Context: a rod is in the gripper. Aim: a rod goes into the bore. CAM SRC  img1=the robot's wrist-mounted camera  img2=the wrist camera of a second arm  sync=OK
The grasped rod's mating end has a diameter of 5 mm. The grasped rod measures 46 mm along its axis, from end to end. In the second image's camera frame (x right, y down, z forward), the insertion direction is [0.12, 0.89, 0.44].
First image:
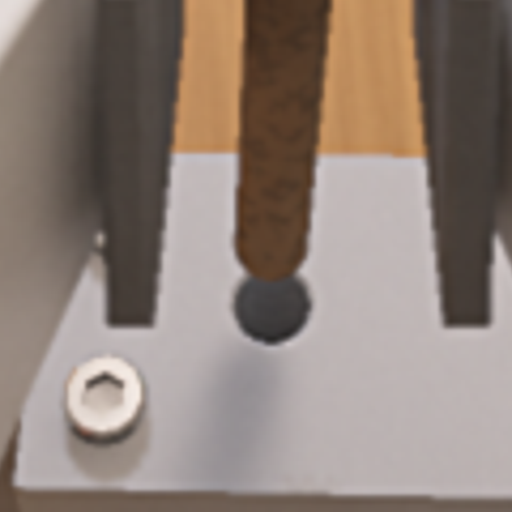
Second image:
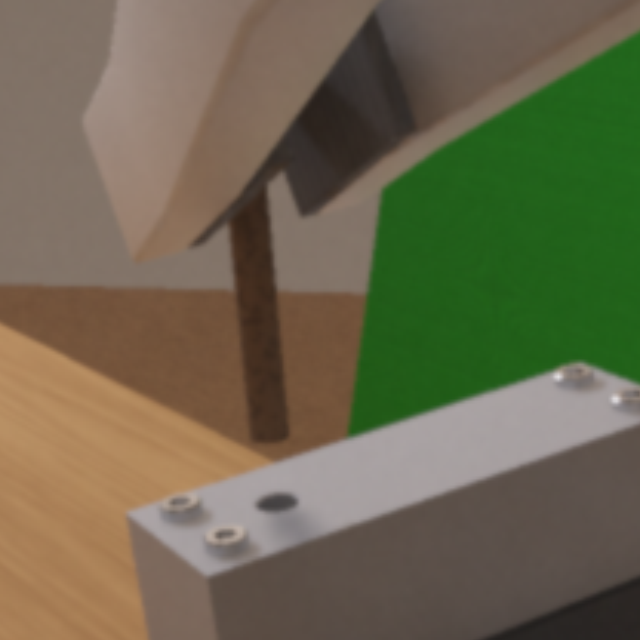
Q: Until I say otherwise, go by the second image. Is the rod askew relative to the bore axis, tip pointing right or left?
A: Left
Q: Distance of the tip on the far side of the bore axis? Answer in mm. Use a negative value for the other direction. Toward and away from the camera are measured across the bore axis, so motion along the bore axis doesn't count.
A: 0
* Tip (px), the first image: (271, 244)
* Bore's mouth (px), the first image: (271, 304)
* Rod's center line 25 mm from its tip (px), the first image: (285, 41)
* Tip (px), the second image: (269, 436)
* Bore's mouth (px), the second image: (277, 502)
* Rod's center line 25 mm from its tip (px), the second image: (250, 239)
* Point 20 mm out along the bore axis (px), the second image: (257, 354)
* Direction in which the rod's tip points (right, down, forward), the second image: [0.08, 0.90, 0.42]
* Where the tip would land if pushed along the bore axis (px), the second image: (278, 502)
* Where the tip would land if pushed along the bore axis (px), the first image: (272, 306)
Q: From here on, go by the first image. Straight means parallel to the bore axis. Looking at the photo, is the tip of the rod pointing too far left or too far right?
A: It's pointing too far left.
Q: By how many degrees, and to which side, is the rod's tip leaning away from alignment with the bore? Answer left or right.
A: 2 degrees, left
